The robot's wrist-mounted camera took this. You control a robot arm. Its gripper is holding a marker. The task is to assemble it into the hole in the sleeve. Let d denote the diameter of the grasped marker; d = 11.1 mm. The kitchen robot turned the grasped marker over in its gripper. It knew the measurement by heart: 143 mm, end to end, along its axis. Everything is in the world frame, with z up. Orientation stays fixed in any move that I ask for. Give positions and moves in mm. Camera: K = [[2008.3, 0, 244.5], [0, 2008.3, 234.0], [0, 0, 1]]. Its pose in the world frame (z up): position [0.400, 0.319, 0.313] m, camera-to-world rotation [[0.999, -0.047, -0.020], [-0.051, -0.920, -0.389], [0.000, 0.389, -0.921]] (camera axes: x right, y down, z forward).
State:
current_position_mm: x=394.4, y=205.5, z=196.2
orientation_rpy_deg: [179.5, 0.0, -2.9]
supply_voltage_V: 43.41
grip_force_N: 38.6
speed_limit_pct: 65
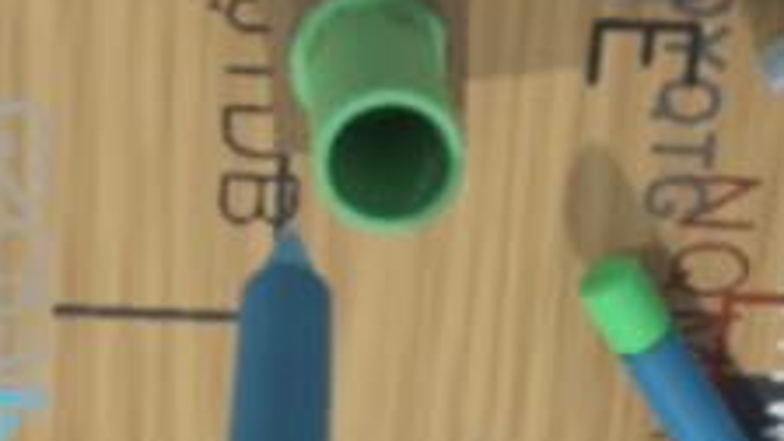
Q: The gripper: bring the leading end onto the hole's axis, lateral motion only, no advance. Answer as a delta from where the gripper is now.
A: x=13.0, y=4.8, z=0.0
